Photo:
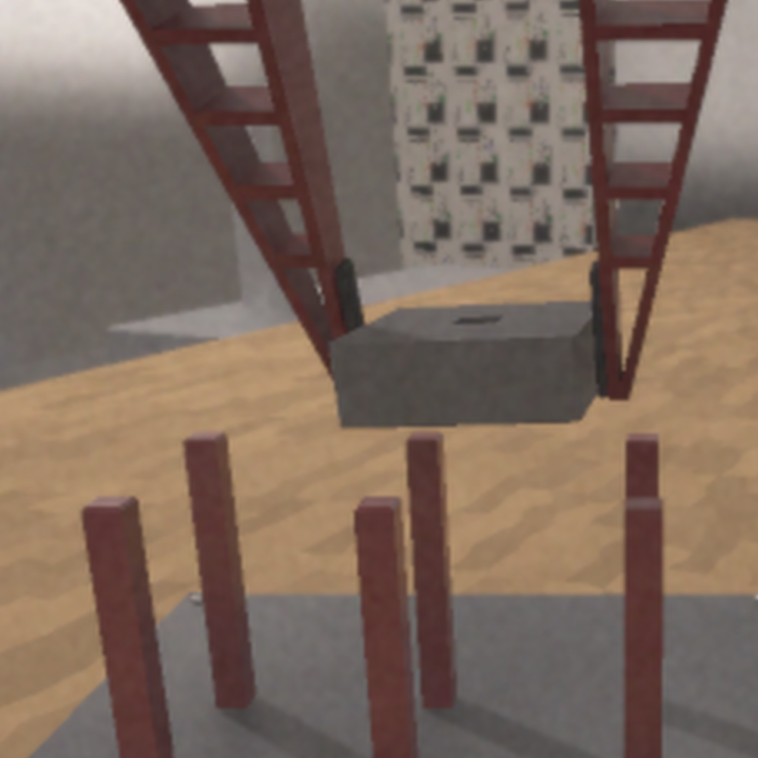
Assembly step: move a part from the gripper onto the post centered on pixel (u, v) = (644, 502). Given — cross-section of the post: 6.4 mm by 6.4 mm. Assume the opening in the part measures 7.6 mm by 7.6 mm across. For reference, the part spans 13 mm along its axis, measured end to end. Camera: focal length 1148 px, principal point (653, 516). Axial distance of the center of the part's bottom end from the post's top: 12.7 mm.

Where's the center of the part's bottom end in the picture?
(485, 398)

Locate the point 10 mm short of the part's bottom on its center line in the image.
(479, 340)

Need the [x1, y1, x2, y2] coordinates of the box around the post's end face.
[627, 497, 660, 507]

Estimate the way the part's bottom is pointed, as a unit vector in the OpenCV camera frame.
[0.05, 0.95, 0.32]

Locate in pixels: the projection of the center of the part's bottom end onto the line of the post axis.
(644, 424)

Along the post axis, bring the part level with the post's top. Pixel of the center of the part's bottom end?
(488, 470)

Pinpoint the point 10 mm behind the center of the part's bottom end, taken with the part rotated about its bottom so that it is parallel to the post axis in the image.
(483, 340)

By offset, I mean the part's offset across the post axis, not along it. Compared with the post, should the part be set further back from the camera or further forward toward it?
Further forward

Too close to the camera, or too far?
Too far.

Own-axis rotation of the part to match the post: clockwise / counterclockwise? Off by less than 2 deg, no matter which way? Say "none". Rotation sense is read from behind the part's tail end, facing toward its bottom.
Counterclockwise

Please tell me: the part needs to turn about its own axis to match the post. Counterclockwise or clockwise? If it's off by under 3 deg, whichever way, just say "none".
Counterclockwise

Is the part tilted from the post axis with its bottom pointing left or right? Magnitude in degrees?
Right, 3 deg
